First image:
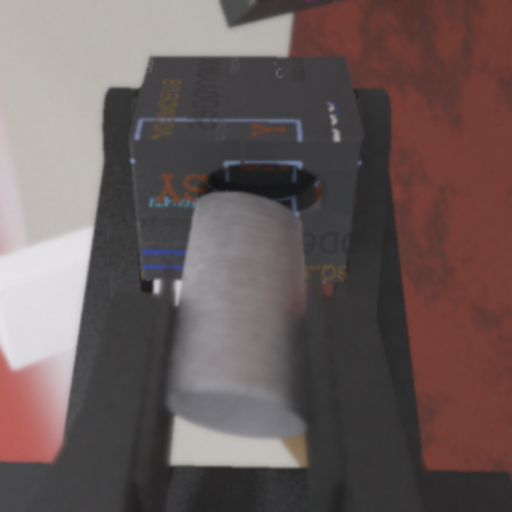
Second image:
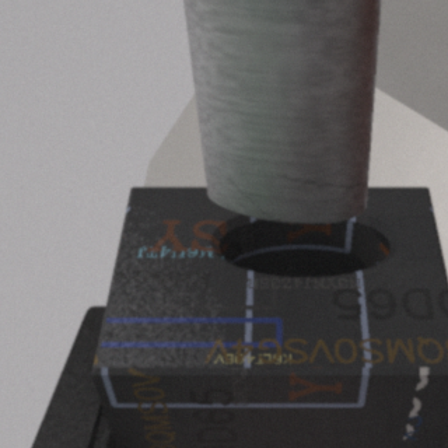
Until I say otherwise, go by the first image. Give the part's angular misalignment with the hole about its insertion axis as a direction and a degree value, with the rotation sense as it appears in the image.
clockwise 13 deg

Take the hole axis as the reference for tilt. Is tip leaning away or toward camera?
away

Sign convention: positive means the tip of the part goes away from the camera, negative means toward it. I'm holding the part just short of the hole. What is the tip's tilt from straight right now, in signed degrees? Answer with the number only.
4

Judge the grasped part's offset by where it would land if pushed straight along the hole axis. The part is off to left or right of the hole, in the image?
Left

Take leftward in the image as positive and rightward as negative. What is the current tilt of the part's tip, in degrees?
-2°

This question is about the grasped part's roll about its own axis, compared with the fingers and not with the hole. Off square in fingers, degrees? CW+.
+13°

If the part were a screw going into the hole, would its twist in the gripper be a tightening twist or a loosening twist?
It would be a tightening twist of 13 degrees.

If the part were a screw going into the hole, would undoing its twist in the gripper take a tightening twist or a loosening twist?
It would take a loosening twist of 13 degrees.
